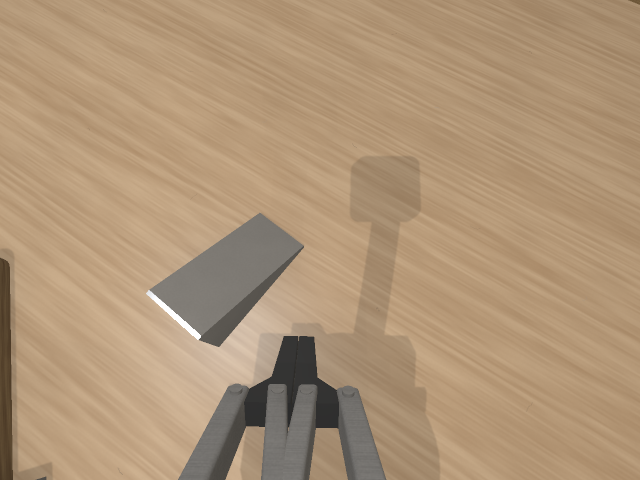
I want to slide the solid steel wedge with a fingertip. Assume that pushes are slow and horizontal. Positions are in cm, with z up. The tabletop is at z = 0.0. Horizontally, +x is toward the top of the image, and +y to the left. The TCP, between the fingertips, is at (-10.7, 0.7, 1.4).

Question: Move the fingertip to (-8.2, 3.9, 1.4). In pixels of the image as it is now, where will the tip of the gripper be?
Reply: (233, 292)

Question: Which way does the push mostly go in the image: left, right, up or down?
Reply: left

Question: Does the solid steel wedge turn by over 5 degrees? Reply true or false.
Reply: false

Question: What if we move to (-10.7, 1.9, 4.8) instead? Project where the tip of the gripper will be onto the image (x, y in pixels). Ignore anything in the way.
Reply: (264, 338)

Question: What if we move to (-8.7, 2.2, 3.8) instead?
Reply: (261, 291)

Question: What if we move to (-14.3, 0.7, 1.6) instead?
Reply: (297, 434)

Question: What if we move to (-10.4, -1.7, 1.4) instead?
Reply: (351, 340)
